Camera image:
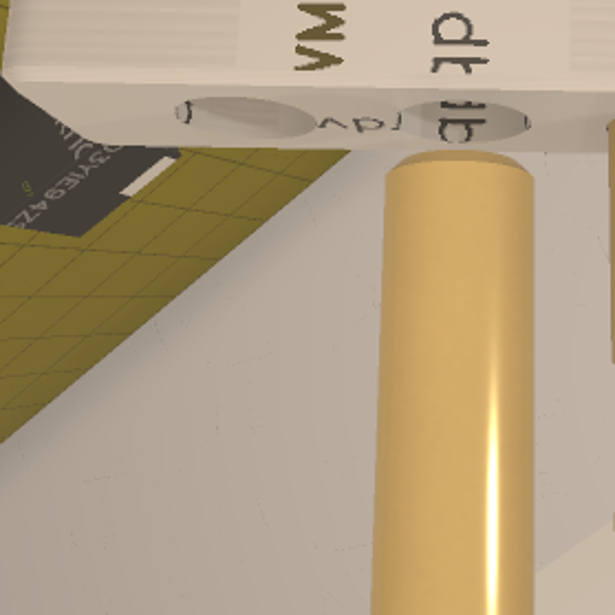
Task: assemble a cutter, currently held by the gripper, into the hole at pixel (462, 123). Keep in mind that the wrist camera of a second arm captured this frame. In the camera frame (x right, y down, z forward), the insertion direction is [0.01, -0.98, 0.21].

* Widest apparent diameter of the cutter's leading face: 118 px
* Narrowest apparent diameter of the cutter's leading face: 30 px
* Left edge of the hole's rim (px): (393, 121)
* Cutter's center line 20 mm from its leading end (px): (455, 412)
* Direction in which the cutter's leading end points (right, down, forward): [0.01, -0.98, 0.20]
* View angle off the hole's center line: 72°
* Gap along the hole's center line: 5.9 mm

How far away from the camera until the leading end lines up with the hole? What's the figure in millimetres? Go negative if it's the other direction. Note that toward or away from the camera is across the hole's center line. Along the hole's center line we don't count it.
6.9

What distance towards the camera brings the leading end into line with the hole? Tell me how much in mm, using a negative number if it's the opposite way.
-6.9
